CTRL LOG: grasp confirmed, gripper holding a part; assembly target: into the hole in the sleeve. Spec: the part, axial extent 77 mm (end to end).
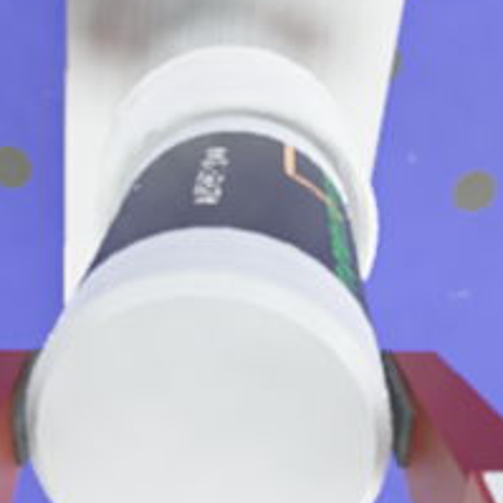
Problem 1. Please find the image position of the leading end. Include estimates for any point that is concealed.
(235, 229)
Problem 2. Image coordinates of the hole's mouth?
(233, 240)
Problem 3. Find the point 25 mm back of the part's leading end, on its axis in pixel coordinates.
(228, 279)
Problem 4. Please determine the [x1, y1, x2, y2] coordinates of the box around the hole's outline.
[105, 109, 362, 353]
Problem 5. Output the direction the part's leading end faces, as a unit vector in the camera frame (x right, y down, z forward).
[0.09, -0.49, 0.87]
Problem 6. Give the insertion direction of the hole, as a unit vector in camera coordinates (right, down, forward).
[0.00, -0.50, 0.86]
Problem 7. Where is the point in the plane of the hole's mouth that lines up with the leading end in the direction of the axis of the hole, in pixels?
(234, 221)
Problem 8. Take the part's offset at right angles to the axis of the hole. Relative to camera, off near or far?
Near
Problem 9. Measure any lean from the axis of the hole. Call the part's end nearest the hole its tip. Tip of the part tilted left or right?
Right
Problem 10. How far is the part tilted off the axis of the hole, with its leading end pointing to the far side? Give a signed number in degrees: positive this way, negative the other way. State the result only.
1.7
